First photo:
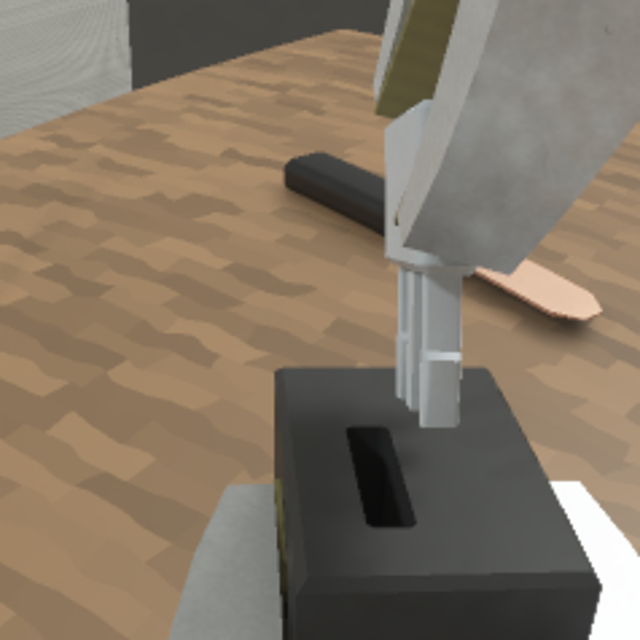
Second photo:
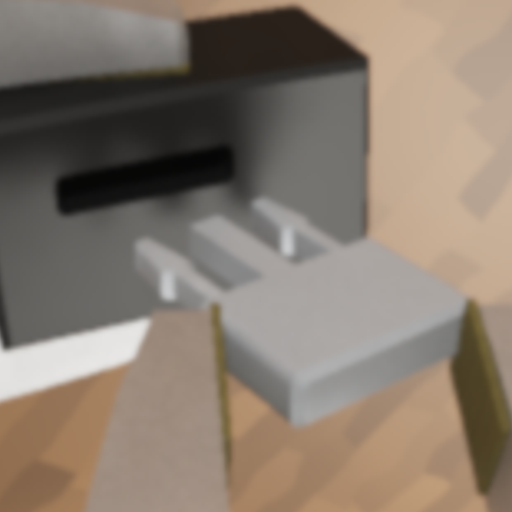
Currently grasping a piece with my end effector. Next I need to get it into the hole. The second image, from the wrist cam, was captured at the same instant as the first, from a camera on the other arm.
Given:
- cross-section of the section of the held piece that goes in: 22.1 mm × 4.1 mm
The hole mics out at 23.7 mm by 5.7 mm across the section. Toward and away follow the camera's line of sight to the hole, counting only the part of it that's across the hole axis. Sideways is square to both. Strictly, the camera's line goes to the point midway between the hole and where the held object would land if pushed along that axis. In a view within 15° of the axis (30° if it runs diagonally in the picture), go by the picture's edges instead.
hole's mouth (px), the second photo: [146, 179]
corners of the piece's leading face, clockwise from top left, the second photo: [134, 242], [265, 196], [265, 225], [136, 271]
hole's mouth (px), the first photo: [378, 472]
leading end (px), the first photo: [424, 410]
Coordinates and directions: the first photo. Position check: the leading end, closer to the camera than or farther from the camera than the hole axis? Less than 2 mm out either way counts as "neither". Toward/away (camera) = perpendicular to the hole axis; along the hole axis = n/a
farther
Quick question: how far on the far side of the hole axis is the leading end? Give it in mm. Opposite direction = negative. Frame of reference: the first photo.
6.3
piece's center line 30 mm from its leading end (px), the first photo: [428, 161]
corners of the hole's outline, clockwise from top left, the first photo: [344, 426], [388, 426], [418, 528], [367, 529]
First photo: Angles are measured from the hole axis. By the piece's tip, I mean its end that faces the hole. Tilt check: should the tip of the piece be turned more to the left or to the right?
left
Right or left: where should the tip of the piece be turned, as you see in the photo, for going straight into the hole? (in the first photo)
left
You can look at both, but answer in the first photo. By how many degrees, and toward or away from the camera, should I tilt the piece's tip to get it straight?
15.6 degrees, away from the camera.
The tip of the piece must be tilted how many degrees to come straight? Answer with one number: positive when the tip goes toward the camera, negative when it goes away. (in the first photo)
-15.6°
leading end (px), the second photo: [202, 233]
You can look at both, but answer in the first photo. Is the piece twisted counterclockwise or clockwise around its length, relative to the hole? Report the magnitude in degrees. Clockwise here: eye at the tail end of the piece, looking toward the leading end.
clockwise, 1.1 degrees
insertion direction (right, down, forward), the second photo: [-0.27, -0.57, 0.77]
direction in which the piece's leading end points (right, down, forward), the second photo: [-0.52, -0.49, 0.70]
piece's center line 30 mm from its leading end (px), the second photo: [358, 339]
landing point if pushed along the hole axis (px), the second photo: [188, 214]
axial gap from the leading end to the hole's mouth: 5.6 mm
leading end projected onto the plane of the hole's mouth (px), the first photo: [421, 450]
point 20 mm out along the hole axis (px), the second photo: [196, 252]
